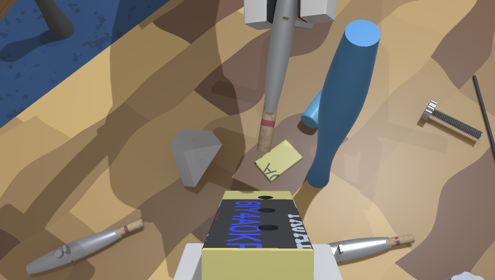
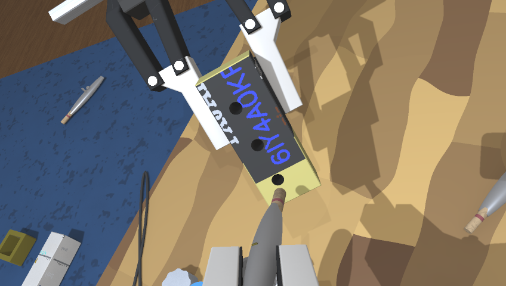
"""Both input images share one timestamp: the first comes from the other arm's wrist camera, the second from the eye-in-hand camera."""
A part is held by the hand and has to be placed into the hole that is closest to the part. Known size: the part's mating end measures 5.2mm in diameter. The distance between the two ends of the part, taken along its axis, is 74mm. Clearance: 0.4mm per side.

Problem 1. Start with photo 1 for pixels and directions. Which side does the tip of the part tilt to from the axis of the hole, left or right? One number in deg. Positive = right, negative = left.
-9
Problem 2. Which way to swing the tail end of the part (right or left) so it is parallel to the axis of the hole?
Left
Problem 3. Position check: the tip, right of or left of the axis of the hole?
Left
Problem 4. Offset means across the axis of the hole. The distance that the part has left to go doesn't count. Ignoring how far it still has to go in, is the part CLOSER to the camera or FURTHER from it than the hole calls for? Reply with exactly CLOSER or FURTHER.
CLOSER
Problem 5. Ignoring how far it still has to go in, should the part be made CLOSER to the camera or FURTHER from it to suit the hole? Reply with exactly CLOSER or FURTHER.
FURTHER
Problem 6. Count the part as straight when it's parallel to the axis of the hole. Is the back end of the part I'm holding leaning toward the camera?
Yes.
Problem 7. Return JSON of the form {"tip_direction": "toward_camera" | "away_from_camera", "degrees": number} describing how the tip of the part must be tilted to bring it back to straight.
{"tip_direction": "toward_camera", "degrees": 4}
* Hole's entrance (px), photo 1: (265, 197)
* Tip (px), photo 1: (263, 150)
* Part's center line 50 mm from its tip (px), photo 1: (285, 13)
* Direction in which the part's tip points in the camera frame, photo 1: [-0.15, 0.98, 0.16]
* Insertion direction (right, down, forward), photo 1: [0.00, 1.00, 0.08]
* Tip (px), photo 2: (280, 193)
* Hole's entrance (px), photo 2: (277, 179)
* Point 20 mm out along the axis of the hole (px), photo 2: (280, 199)
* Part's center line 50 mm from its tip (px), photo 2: (262, 264)
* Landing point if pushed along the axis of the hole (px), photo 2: (277, 175)
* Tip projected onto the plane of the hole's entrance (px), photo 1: (263, 198)
